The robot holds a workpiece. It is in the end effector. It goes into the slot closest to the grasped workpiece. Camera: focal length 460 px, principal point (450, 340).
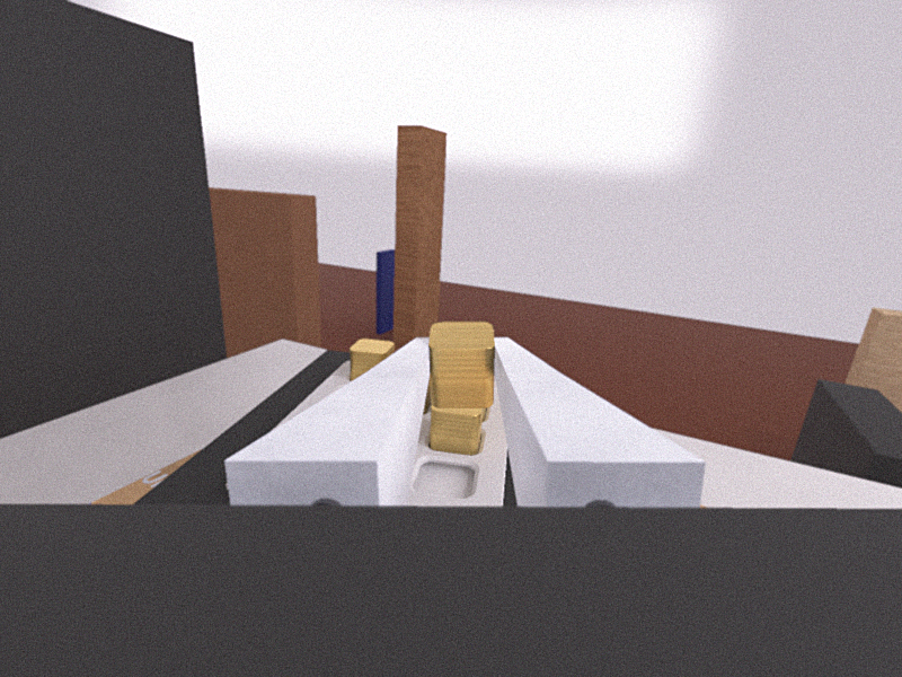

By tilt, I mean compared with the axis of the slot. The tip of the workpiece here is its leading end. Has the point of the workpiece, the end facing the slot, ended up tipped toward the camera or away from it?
Away from it
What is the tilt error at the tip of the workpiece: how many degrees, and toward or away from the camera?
7° away from the camera
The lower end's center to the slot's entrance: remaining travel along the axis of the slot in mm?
40.4 mm
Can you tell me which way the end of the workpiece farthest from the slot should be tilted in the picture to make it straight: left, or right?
Right
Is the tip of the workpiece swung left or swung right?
It's swung right.
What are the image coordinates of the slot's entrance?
(444, 475)
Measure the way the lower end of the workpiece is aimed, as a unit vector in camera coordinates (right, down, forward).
[0.02, 0.90, 0.43]
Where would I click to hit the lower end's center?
(462, 391)
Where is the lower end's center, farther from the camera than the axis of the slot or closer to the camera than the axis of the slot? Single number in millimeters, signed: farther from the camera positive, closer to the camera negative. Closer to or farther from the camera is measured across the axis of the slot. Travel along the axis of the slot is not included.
-4.4
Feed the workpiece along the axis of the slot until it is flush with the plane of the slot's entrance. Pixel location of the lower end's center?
(455, 482)
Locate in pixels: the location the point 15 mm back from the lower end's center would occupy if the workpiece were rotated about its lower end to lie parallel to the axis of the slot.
(464, 354)
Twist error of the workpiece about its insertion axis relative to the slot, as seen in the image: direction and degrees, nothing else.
counterclockwise 8°
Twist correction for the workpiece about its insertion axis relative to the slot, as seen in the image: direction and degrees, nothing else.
clockwise 8°
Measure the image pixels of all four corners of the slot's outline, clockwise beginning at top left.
(422, 456), (476, 463), (470, 497), (409, 488)
